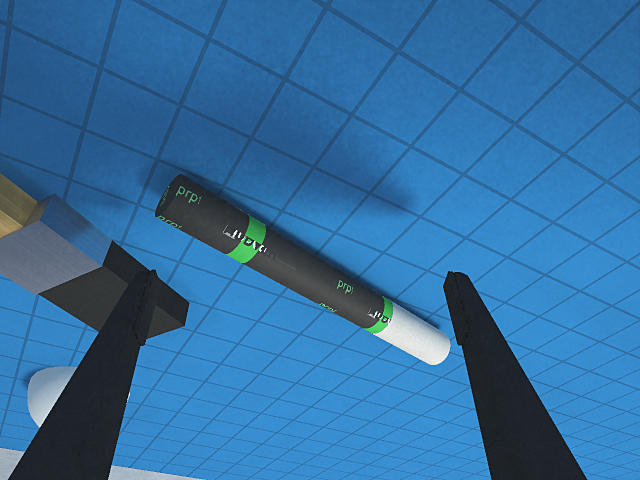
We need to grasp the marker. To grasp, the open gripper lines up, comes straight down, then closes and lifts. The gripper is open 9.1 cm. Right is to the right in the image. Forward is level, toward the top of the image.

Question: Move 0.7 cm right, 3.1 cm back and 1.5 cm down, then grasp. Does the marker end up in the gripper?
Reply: No.

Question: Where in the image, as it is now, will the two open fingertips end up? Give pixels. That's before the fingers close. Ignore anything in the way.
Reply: [205, 297] and [440, 298]

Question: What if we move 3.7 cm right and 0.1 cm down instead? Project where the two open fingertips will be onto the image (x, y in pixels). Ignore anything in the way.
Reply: [277, 272] and [558, 274]

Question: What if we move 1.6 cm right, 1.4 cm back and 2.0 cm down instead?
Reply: [224, 258] and [470, 260]

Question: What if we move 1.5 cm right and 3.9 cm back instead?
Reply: [223, 342] and [463, 342]
